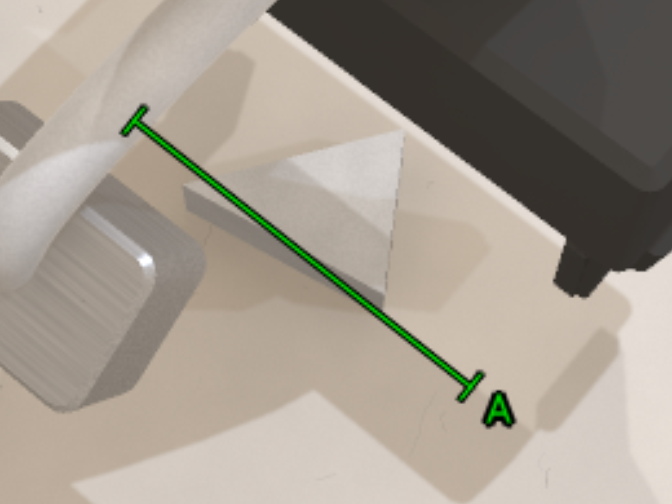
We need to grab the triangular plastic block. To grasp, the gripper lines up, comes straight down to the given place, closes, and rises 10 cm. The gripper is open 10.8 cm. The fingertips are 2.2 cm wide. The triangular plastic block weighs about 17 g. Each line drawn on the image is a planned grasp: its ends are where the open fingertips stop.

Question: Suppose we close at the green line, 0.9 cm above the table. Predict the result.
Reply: It's held firmly, and lifts cleanly.
